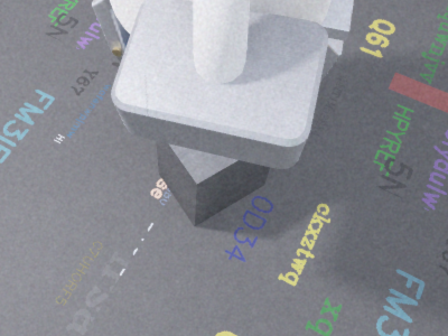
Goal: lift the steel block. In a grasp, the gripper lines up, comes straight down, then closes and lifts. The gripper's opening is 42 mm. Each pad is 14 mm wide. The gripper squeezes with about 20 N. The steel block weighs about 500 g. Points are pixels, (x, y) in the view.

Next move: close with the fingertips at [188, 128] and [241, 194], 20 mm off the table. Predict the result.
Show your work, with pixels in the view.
Way in: clear.
The fingers overlap it by 27 mm from their tips.
Width at the pads: 33 mm
Once gripped, the pads press on it head-on.
Weight: about 500 g
Center of mass: [213, 156], 1 mm horizontally from the middle of where it's gripped
The pads can hold that.
Answer: It's held firmly, and lifts cleanly.
